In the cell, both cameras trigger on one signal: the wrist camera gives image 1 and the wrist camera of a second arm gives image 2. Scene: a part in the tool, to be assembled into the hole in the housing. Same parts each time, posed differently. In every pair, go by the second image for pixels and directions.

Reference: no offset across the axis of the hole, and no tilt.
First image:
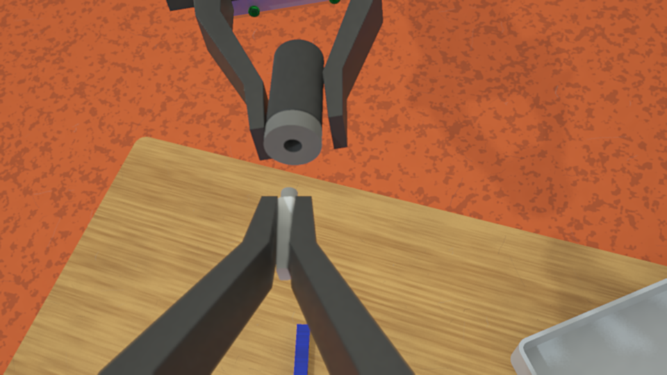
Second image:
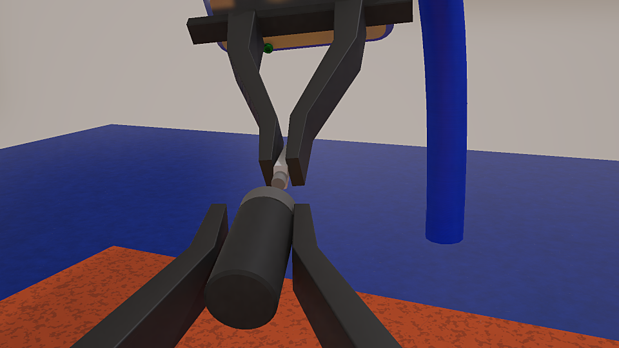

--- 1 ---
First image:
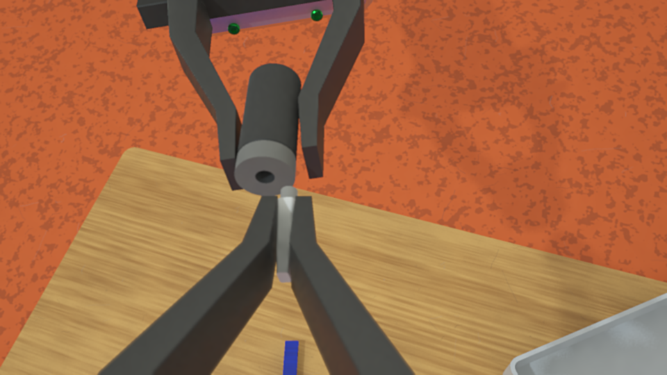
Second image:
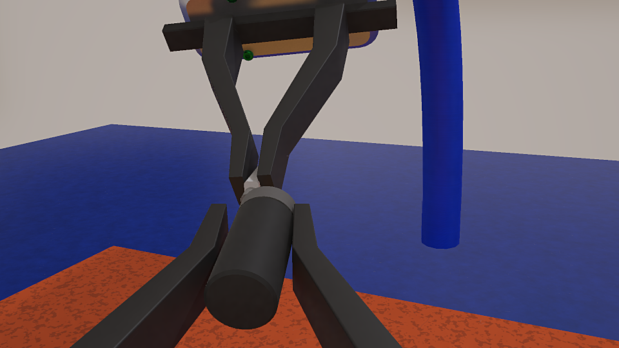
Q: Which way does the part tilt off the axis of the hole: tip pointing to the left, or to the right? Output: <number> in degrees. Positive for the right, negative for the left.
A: -2
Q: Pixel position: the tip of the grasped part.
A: (248,200)
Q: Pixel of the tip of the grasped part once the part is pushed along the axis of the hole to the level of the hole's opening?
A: (244,210)
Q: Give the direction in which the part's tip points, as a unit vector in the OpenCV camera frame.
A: [-0.11, 0.36, -0.93]

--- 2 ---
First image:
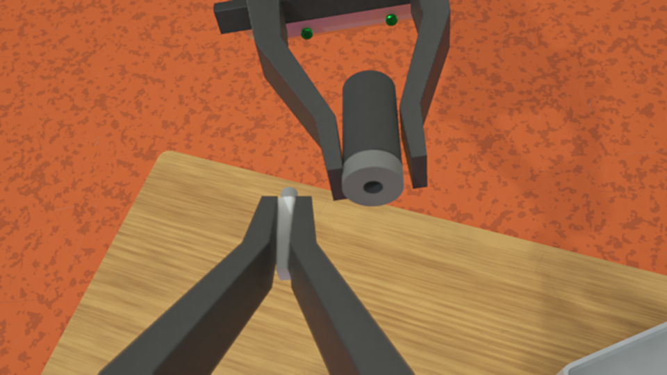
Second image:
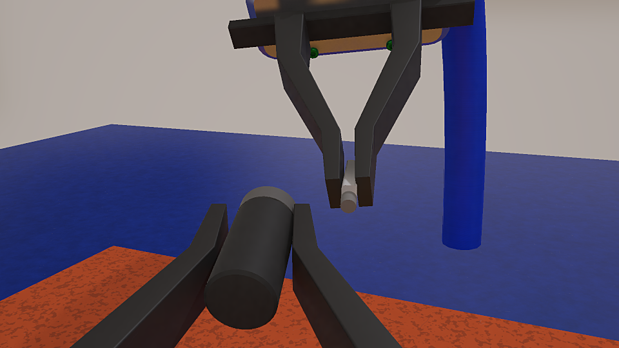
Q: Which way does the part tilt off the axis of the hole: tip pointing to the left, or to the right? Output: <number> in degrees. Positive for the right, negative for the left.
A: 0
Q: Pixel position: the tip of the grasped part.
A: (348,206)
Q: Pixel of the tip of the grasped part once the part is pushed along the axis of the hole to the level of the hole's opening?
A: (348,209)
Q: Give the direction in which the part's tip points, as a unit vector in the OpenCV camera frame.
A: [-0.10, 0.44, -0.89]

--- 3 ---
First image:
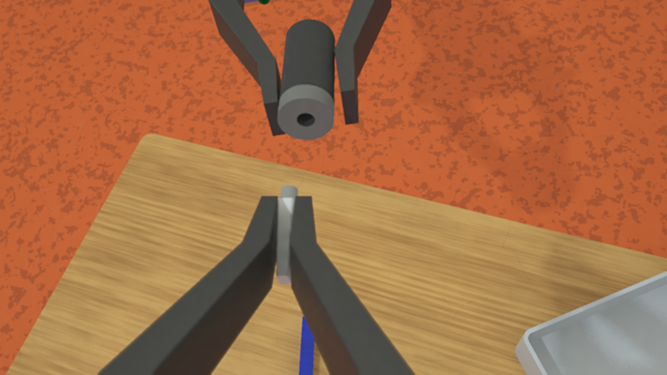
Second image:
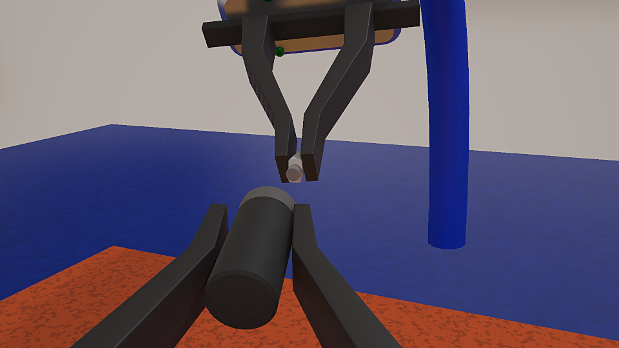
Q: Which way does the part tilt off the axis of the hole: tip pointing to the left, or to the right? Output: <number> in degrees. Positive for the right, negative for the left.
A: -5
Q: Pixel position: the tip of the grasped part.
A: (292,174)
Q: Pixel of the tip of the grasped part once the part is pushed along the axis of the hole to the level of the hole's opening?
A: (281,214)
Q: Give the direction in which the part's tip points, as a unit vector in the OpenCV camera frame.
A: [-0.13, 0.27, -0.95]
